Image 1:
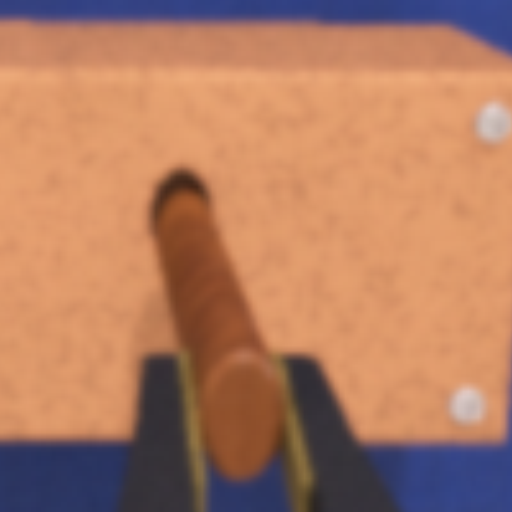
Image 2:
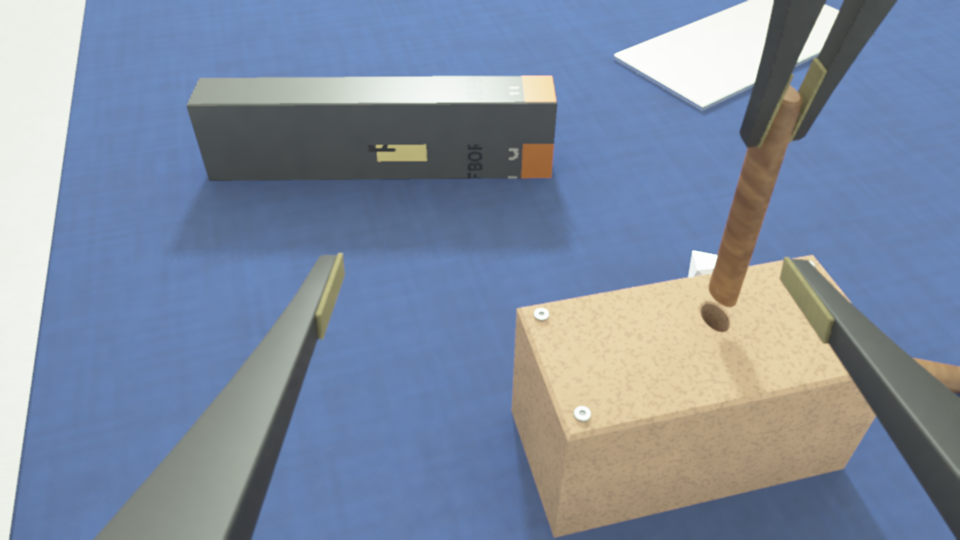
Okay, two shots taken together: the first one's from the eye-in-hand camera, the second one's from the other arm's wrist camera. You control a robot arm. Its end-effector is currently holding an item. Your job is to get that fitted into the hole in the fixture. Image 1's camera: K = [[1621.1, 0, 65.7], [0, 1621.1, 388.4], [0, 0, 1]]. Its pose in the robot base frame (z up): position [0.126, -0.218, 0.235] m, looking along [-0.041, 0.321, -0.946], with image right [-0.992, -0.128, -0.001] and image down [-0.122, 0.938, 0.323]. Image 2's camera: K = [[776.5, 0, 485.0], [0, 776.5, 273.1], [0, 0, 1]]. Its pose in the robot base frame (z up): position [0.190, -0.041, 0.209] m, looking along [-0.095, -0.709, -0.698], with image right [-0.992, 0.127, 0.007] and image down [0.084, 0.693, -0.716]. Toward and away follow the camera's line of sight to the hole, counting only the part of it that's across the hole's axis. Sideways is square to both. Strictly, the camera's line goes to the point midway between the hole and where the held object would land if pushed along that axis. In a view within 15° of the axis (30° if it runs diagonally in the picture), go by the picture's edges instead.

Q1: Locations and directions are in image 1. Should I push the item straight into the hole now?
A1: Yes. It's lined up and straight, so guide it straight in.
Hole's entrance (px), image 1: (180, 218)
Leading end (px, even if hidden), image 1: (184, 236)
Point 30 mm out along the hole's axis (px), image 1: (201, 286)
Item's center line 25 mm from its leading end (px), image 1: (202, 293)
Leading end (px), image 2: (722, 295)
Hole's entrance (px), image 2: (715, 316)
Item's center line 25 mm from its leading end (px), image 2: (743, 224)
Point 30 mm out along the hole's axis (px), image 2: (741, 235)
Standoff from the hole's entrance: 8.5 mm
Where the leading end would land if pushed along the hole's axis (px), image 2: (715, 316)
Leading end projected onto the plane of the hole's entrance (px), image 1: (179, 219)
